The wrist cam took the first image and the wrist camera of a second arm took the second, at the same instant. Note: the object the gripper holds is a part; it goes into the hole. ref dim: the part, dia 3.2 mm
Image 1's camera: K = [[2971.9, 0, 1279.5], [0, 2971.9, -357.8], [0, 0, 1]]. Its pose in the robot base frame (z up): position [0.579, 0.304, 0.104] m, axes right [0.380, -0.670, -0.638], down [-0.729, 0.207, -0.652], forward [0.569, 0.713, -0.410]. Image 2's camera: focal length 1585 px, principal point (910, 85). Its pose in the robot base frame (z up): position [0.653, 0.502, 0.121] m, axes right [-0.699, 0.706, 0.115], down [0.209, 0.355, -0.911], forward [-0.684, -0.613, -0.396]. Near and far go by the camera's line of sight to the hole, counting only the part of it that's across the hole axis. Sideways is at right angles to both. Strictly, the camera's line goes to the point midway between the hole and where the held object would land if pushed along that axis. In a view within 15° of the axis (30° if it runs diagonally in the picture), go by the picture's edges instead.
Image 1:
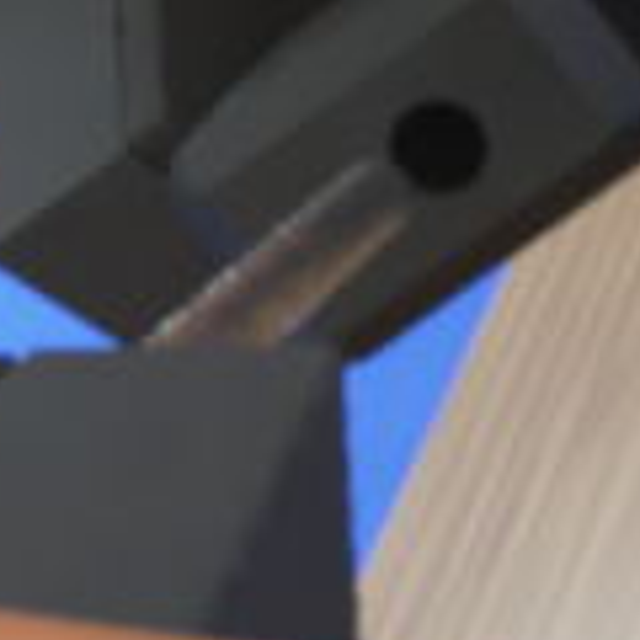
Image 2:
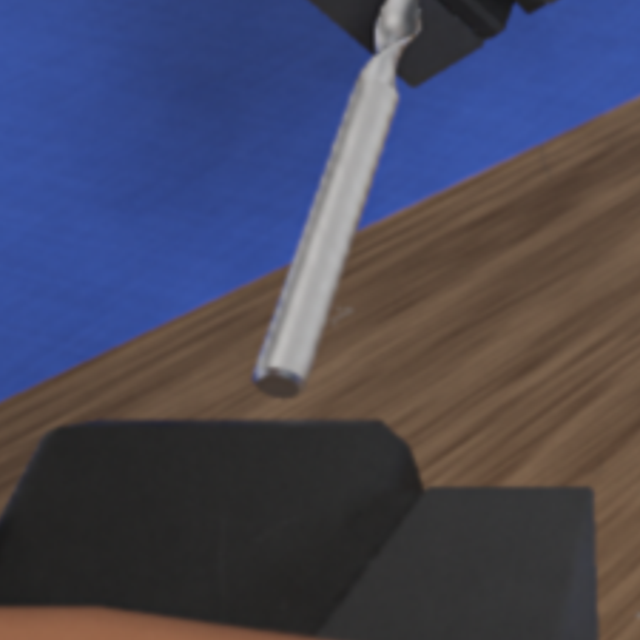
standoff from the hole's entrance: 5.6 mm
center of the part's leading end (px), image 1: (379, 195)
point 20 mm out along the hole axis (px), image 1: (314, 326)
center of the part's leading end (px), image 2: (277, 386)
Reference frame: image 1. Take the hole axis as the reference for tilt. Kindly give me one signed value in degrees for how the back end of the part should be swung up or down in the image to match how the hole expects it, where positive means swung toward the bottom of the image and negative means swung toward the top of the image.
+4.6°
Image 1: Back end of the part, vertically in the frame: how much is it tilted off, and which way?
4.6°, up
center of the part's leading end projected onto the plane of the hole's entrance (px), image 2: (247, 462)
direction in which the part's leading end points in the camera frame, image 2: [0.00, 0.70, -0.71]
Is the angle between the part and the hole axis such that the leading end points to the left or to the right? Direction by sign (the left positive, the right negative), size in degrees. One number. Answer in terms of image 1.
-3.0
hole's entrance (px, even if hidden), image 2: (232, 468)
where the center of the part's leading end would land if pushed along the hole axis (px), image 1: (410, 150)
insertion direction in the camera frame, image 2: [0.00, 0.63, -0.78]
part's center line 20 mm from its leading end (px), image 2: (358, 145)
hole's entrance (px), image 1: (438, 147)
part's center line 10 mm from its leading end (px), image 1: (299, 265)
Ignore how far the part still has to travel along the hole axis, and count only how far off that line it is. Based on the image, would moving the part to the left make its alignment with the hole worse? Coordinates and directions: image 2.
No
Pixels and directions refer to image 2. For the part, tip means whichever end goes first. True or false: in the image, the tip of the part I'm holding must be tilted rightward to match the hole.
False
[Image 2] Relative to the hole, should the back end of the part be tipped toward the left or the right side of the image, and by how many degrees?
Toward the right side, 2.8 degrees
